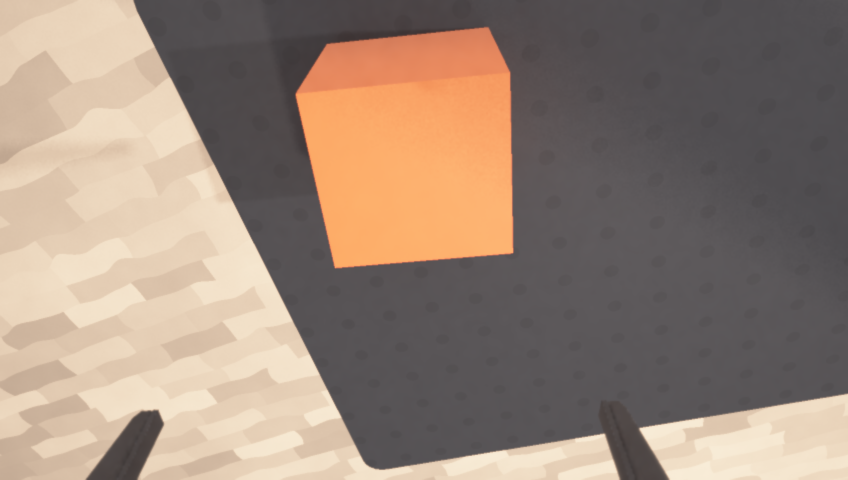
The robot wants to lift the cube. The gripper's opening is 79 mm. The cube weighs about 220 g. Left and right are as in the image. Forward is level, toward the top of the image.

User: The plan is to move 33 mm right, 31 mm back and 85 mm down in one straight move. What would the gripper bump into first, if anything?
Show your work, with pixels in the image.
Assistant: Path of the gripper's tip: (379, 411) to (497, 274)
Height above the table: 153 mm to 68 mm
Nothing is in the way.
Answer: Nothing

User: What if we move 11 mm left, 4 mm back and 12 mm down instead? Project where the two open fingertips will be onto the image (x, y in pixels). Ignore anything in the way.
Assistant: (136, 381) and (524, 373)

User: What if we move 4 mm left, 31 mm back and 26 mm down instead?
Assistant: (216, 415) and (532, 409)
